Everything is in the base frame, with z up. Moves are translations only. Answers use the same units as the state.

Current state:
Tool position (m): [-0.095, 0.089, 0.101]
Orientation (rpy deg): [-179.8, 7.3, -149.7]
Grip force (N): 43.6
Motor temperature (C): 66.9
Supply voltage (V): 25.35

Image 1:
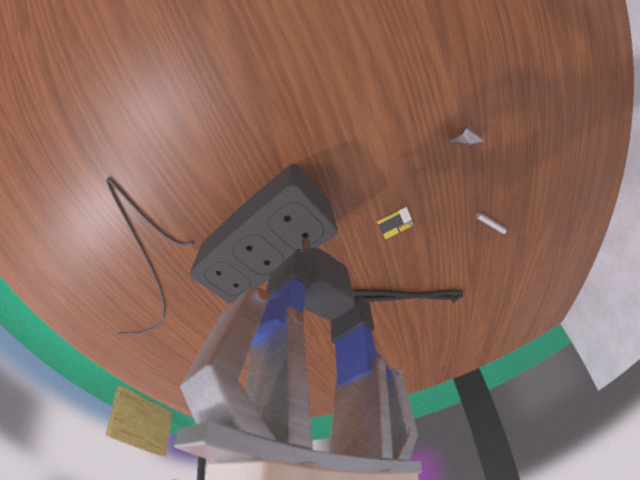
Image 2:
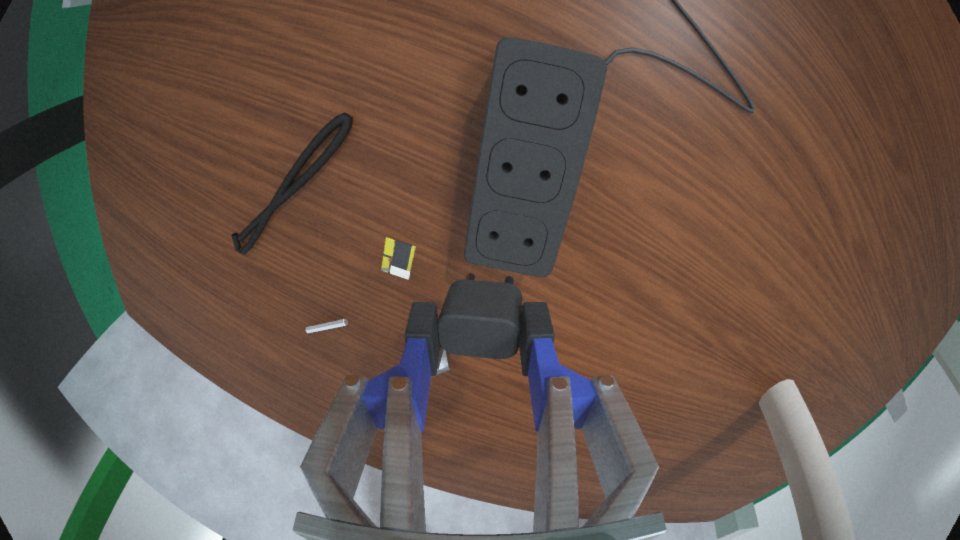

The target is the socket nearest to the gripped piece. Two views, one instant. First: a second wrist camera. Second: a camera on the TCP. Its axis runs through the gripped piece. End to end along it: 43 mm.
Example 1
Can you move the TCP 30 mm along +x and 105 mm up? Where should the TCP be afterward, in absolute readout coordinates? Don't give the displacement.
[-0.065, 0.089, 0.206]
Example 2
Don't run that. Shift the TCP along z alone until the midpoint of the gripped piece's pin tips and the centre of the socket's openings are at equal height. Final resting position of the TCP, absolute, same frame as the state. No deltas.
[-0.095, 0.089, 0.076]
